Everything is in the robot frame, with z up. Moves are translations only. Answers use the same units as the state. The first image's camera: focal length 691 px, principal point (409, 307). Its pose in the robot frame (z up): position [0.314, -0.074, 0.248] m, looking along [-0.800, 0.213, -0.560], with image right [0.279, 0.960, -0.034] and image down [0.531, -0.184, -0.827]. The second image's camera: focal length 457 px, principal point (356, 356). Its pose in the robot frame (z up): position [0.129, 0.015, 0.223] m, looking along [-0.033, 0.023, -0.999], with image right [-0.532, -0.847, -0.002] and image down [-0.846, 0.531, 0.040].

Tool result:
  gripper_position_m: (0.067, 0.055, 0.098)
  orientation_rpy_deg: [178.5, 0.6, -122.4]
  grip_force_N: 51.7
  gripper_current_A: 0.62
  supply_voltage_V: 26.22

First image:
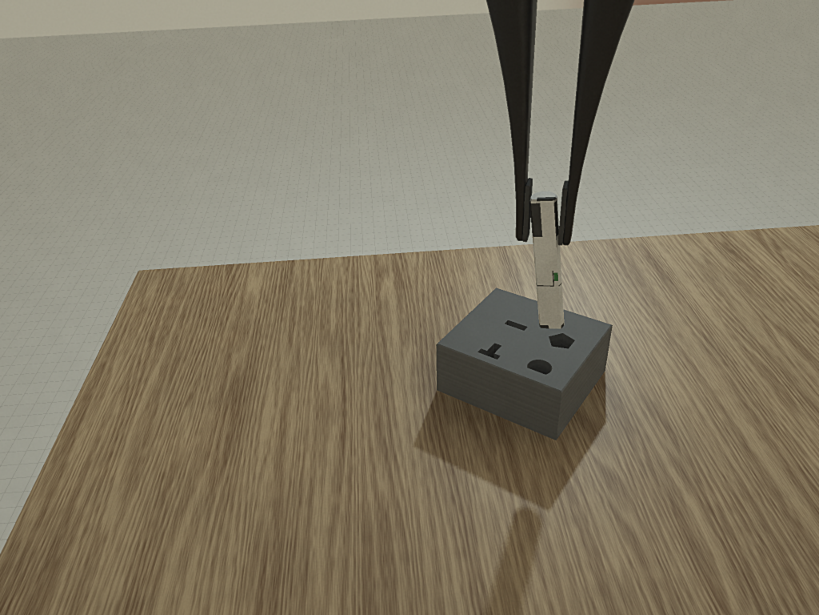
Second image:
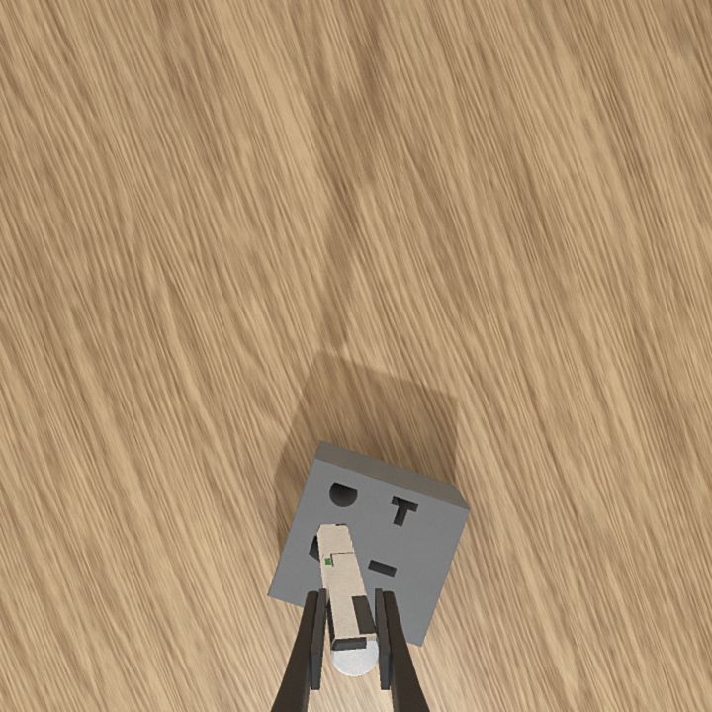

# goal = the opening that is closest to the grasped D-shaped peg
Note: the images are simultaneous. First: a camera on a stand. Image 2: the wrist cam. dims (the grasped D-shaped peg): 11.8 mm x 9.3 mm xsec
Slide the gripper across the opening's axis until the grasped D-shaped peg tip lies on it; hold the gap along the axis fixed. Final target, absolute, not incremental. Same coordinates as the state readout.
(0.072, 0.048, 0.098)
